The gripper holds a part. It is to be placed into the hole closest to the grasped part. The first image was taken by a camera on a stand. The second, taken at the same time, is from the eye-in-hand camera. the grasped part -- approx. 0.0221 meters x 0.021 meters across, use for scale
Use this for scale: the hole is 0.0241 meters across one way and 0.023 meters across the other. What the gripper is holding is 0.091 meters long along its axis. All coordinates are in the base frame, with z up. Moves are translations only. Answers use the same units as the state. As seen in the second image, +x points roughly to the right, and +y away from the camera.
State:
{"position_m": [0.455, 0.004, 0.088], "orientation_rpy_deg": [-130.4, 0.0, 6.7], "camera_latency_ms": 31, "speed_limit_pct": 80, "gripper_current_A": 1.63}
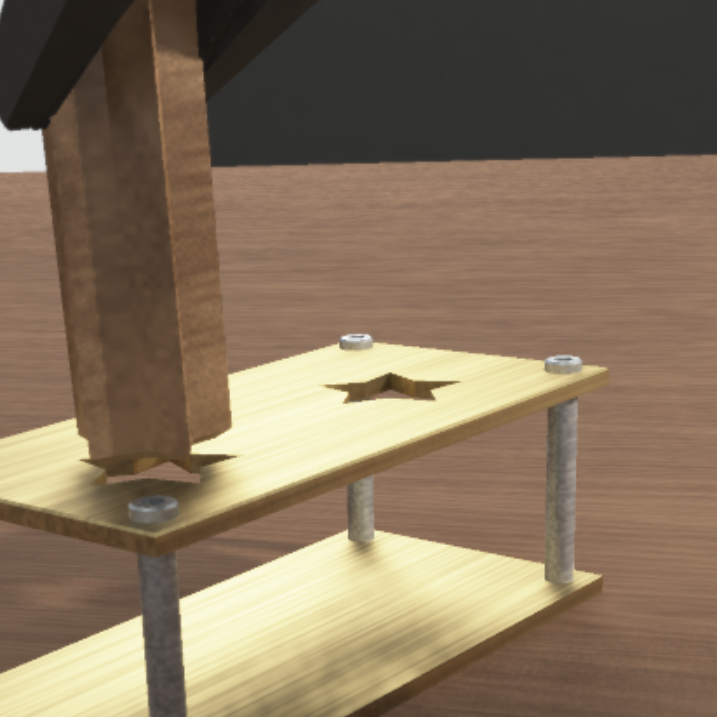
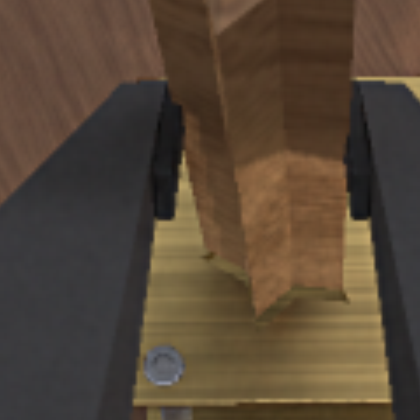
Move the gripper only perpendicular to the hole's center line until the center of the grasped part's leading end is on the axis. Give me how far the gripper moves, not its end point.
[0.000, 0.000, 0.000]
